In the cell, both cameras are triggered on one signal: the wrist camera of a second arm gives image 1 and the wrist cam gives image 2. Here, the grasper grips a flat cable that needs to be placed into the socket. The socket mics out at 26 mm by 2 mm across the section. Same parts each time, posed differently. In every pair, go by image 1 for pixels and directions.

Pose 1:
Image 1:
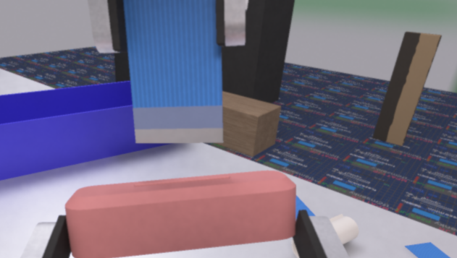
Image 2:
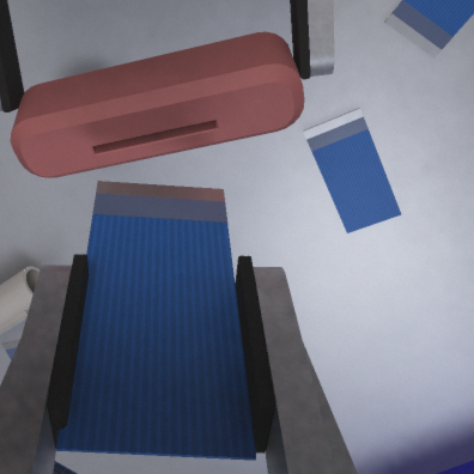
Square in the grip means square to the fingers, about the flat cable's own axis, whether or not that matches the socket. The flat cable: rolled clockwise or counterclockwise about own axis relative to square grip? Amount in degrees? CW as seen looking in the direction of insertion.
4.0° clockwise

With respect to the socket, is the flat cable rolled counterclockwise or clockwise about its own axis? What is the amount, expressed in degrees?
18.5° clockwise

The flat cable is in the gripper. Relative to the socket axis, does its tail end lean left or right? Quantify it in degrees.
0.8° right

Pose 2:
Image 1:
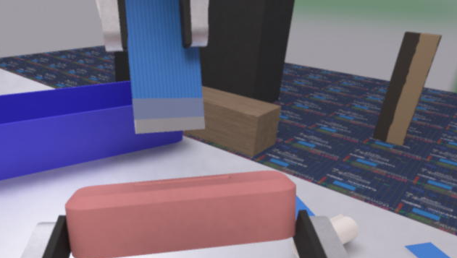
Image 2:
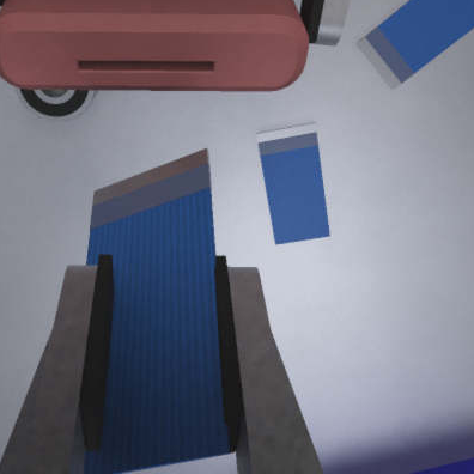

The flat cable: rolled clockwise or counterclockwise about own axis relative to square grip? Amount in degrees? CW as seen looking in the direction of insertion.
28.5° counterclockwise

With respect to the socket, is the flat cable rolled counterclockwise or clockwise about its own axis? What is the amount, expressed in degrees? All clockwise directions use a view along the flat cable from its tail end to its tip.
28.5° counterclockwise

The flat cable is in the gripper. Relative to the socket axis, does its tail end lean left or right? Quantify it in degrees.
0.6° left

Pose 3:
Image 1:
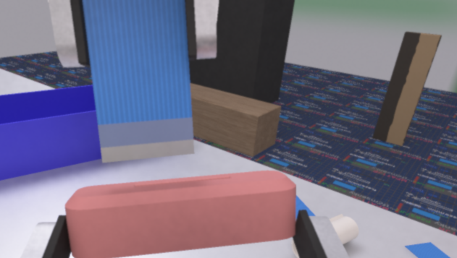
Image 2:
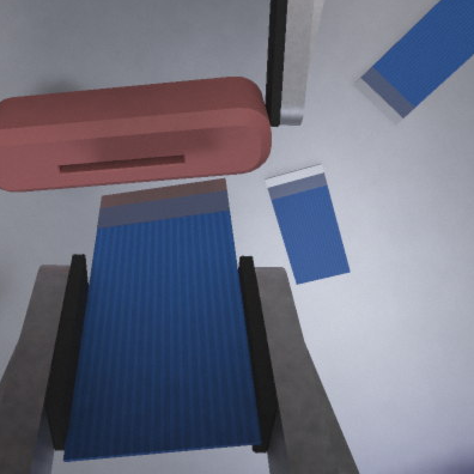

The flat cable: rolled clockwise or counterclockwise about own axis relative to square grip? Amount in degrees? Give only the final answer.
10.9° counterclockwise

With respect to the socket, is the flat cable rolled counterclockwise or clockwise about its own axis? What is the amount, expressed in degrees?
4.3° counterclockwise

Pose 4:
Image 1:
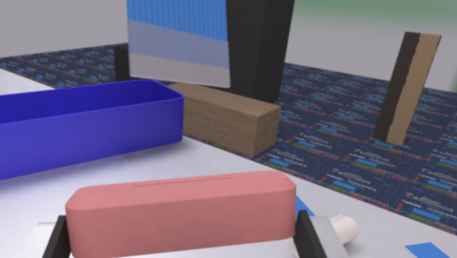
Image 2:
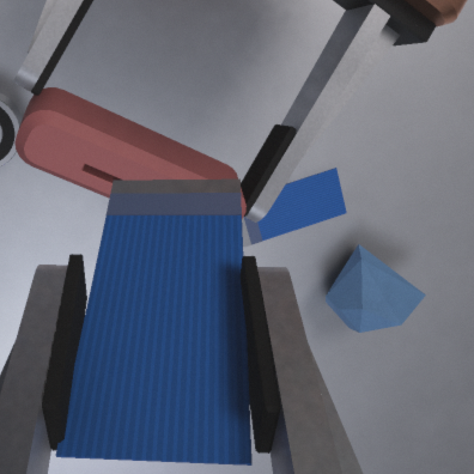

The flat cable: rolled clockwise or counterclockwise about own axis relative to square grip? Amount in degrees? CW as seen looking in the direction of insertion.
4.5° counterclockwise

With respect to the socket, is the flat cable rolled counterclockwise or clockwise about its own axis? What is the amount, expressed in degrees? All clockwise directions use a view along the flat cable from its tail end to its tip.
32.1° counterclockwise

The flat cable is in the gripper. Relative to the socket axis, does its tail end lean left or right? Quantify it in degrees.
0.8° right

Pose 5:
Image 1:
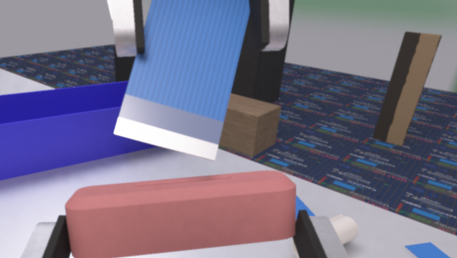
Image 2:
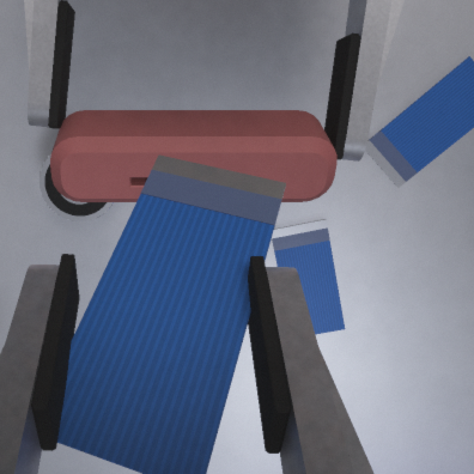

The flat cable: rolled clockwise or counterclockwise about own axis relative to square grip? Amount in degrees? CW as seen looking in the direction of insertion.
3.2° counterclockwise

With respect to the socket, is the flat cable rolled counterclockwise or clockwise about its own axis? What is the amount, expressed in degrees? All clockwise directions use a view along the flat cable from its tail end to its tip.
0.1° clockwise

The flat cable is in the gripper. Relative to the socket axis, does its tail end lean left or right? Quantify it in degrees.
18.1° right
